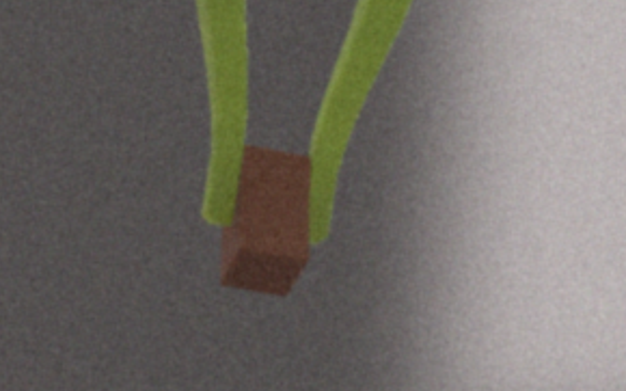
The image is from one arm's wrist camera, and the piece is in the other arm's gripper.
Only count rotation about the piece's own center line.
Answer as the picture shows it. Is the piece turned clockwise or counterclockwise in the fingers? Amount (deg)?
counterclockwise, 2.7°

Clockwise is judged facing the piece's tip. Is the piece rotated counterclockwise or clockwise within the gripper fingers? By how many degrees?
counterclockwise, 2.7°
